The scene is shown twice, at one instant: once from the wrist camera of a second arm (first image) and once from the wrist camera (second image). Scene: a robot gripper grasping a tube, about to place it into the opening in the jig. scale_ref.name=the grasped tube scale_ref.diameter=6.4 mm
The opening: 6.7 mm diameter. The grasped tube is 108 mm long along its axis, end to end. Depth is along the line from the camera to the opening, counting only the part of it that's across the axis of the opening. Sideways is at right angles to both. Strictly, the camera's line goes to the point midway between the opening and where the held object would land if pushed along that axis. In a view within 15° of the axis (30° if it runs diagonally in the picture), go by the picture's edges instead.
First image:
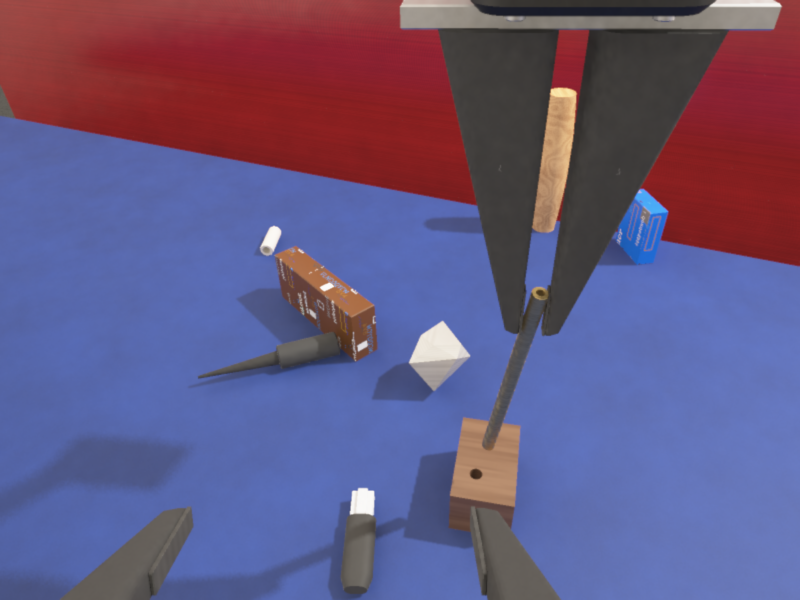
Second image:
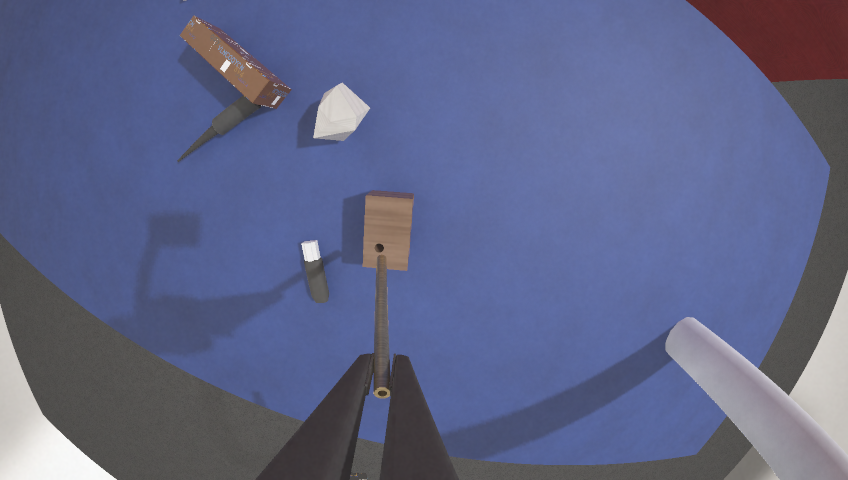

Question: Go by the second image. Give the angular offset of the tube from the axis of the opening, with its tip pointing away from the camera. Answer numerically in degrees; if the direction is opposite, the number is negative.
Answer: -5

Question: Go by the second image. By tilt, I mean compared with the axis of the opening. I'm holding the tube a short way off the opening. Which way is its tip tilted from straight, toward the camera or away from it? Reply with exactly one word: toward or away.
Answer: toward

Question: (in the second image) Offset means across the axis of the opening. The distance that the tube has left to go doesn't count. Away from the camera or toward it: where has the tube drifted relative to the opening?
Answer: Toward it

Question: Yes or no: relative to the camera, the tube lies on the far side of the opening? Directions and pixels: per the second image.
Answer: No

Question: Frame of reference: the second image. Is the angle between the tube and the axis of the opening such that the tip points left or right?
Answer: left

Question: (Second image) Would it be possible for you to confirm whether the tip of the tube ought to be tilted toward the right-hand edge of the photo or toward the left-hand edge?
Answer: It ought to be tilted toward the right-hand edge.

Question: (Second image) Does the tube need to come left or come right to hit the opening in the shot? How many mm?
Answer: Left, 4.3 mm

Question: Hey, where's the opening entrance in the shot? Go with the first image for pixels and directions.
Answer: (476, 474)

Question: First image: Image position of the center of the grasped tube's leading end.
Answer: (488, 444)

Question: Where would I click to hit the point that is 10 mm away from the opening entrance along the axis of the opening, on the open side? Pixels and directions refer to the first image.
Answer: (477, 462)

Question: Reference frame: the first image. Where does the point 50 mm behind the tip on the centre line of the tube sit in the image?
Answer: (508, 386)

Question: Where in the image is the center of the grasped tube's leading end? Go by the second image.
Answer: (381, 259)

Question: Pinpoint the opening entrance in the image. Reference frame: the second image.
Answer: (379, 248)

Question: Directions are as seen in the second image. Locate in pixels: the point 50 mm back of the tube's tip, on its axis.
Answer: (381, 303)

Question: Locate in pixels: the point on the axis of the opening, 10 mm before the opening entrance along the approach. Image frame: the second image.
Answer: (377, 252)

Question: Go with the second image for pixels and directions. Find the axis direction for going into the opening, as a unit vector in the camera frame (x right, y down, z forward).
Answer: [0.00, -0.26, 0.96]

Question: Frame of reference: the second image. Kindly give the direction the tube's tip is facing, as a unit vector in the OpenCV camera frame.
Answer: [-0.11, -0.39, 0.91]

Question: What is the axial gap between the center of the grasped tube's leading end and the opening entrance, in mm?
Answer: 24.8 mm

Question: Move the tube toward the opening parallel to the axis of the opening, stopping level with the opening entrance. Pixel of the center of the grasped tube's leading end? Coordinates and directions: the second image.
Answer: (385, 247)

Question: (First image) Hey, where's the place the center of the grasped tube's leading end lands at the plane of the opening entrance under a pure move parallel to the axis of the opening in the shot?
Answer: (485, 474)
